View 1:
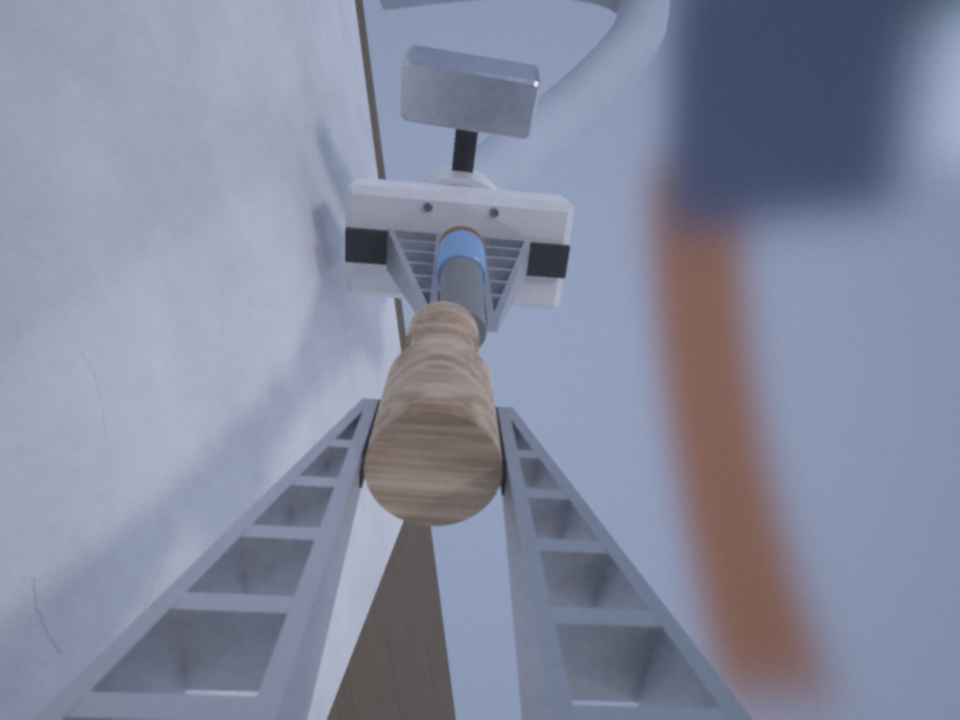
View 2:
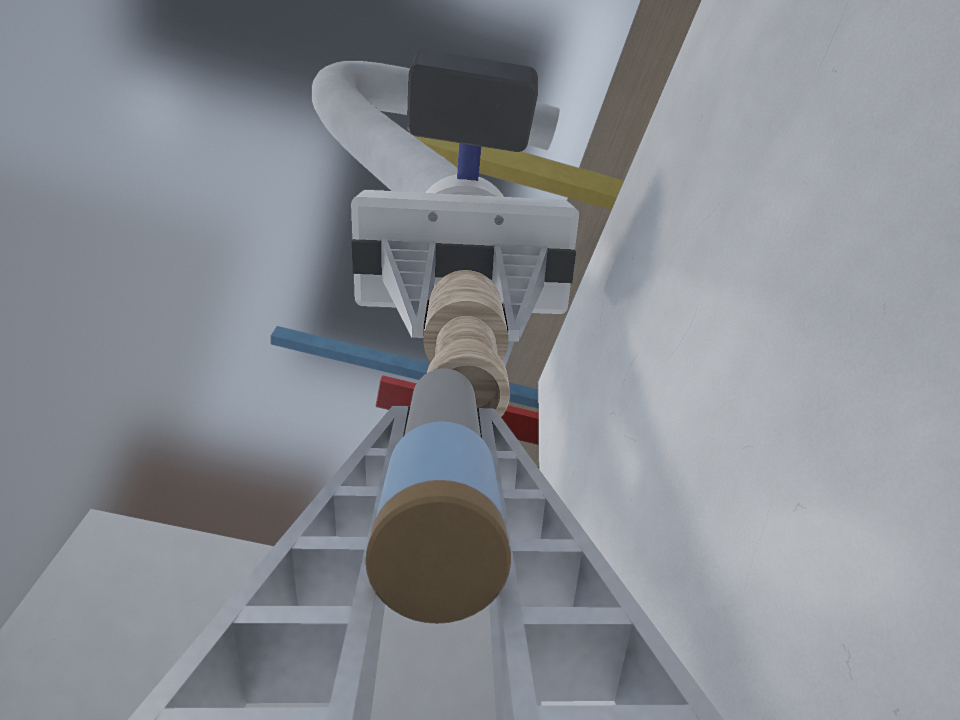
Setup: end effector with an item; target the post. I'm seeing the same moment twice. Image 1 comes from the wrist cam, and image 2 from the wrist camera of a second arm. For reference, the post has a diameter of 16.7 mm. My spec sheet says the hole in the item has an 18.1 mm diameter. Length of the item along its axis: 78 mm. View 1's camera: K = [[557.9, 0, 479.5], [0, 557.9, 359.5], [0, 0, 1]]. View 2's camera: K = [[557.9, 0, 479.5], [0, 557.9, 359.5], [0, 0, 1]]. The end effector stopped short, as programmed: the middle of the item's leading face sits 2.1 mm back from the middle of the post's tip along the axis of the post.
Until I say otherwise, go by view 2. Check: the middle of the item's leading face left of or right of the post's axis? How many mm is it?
6 mm right

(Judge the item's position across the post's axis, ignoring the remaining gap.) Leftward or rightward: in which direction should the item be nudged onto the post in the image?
Leftward

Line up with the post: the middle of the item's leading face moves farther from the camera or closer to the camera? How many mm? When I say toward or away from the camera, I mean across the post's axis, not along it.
0 mm

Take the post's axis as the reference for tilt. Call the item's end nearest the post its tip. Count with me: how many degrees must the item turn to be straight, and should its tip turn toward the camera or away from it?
10 degrees, toward the camera.

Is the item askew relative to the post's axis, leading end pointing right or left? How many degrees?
1 degree left

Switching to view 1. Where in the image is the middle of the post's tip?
(462, 333)

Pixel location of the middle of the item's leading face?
(443, 334)

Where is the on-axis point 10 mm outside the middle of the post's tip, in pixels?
(462, 349)

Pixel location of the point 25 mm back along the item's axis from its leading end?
(441, 365)

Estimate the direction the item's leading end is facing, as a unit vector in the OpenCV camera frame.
[-0.03, -0.41, 0.91]

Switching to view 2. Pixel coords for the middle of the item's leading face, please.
(467, 395)

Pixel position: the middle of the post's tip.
(444, 398)

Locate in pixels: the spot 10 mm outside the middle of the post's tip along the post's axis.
(444, 387)

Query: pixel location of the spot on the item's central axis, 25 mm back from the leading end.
(466, 358)

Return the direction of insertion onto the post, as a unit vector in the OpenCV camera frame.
[0.05, 0.25, -0.97]

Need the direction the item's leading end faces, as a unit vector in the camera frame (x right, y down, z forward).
[0.03, 0.41, -0.91]

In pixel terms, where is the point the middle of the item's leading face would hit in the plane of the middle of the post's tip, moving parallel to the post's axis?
(467, 397)

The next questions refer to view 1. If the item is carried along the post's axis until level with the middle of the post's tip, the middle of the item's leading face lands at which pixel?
(443, 331)
